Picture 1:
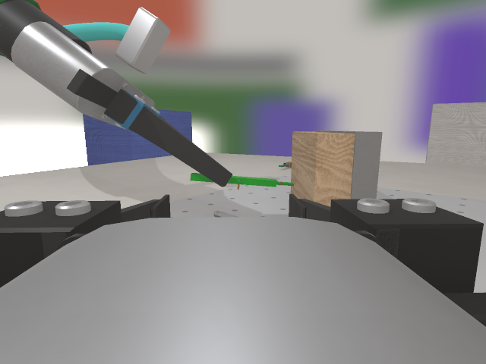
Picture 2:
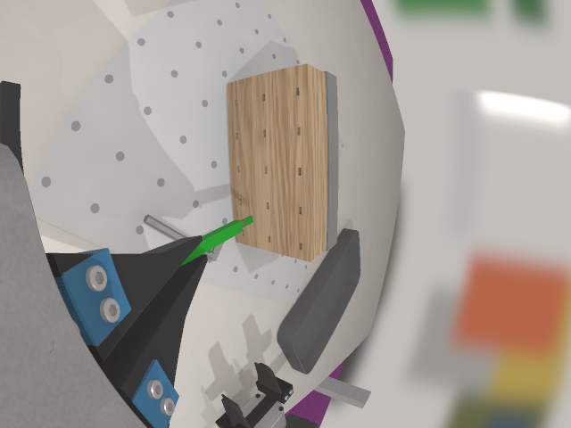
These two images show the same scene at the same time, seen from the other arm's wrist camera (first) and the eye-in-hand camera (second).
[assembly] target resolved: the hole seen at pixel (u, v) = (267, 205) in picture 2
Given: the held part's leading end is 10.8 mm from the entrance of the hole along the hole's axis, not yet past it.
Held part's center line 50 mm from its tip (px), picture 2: (197, 247)
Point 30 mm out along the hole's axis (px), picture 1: (268, 175)
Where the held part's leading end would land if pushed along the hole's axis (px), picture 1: (307, 184)

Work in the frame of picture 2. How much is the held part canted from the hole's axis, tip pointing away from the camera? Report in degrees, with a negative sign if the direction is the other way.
2.8

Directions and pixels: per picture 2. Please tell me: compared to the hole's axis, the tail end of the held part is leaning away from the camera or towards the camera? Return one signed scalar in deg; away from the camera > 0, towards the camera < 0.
-2.8
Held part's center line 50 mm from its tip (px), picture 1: (229, 179)
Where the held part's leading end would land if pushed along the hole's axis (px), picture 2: (261, 214)
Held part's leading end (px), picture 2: (251, 218)
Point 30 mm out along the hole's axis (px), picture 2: (237, 216)

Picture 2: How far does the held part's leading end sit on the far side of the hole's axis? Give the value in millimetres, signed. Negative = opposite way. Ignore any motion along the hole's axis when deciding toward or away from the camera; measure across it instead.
8.1

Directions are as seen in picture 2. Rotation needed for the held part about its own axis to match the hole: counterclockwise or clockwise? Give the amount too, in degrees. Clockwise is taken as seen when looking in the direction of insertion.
Hard to tell from this view: somewhere between 32.0° clockwise and 9.0° counterclockwise. I'd look again from closer, or from another side.
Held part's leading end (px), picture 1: (293, 184)

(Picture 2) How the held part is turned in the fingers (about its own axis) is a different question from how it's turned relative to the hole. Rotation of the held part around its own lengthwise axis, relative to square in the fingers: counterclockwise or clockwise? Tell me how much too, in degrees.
Unclear from this view: probably between 43.0° clockwise and 2.0° clockwise. I'd look again from closer, or from another side.
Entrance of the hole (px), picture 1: (305, 175)
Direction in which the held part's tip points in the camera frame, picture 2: [0.50, -0.30, 0.81]

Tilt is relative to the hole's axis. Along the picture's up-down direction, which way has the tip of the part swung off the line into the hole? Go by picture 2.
Upward

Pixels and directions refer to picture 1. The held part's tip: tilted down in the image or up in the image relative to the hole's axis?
Down

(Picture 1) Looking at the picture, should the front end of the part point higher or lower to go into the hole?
higher

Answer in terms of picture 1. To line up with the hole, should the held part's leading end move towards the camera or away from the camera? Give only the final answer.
Away

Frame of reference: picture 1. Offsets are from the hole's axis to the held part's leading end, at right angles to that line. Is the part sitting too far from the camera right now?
No
